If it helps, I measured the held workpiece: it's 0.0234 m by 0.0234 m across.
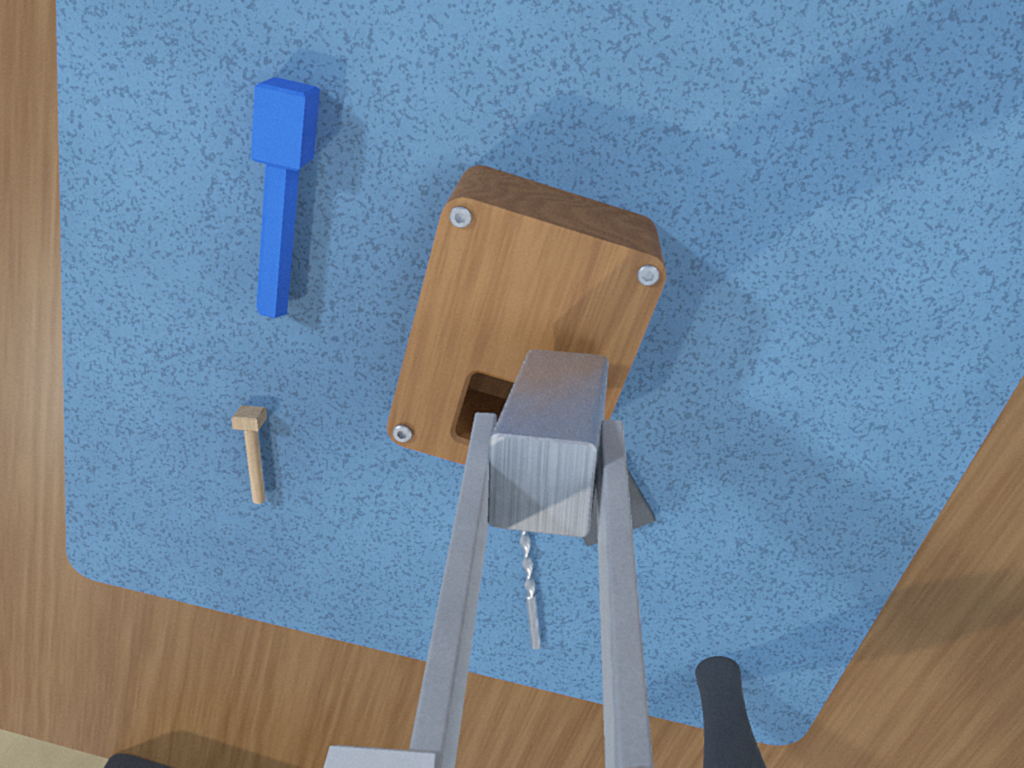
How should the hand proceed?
Tilt the held workpiece's tail end 4 degrees right and 7 degrees farther from the camera, pivoting on its tip. Turn it 15 degrees clockwise, as seen from its tail end. Shift the held workpiece 18.4 mm left and 18.4 mm farther from the camera. Then slide it straight in.
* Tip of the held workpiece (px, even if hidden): (565, 390)
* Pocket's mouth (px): (499, 416)
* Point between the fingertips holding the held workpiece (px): (547, 447)
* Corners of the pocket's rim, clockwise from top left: (472, 372), (548, 395), (525, 458), (452, 437)
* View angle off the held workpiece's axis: 21 degrees
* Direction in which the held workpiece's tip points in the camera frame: [0.15, -0.34, 0.93]
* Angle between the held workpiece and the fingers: 11 degrees
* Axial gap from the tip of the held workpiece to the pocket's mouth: 11.2 mm
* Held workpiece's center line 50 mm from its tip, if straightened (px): (558, 489)
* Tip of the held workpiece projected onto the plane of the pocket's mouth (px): (566, 372)
